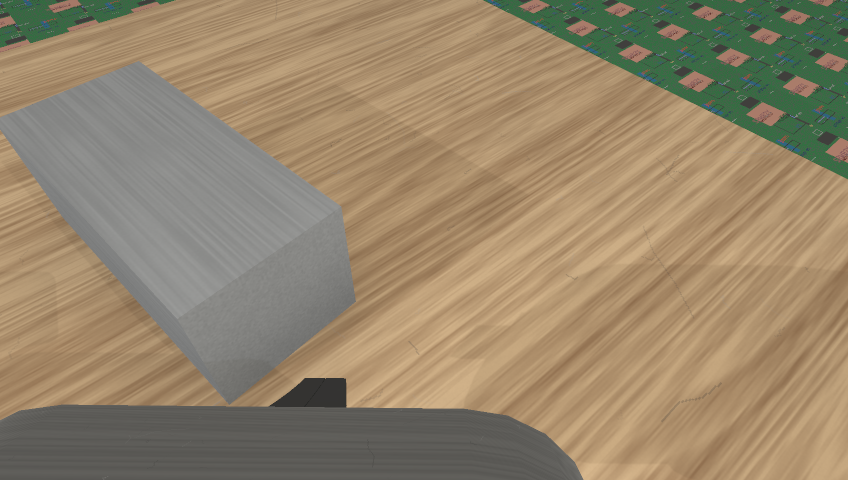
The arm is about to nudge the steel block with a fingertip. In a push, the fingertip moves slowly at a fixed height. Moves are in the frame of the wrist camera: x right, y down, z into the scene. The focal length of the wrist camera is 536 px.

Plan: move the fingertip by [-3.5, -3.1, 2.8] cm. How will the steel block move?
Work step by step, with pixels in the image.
The push goes from [326, 390] to [228, 263].
In the image, it goes mostly up.
The center of mass is at [178, 212]. Projected to the push's height, it's at [162, 178].
The push's line passes through the center of mass.
Pushing up, through the center of mass, slides it with almost no turn.
Answer: It slides along with almost no turn.

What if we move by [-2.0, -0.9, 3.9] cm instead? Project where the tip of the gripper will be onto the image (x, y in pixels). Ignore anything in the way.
[288, 330]

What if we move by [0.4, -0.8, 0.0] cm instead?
[343, 360]

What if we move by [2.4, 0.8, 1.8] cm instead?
[420, 400]

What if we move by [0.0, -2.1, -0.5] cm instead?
[322, 309]
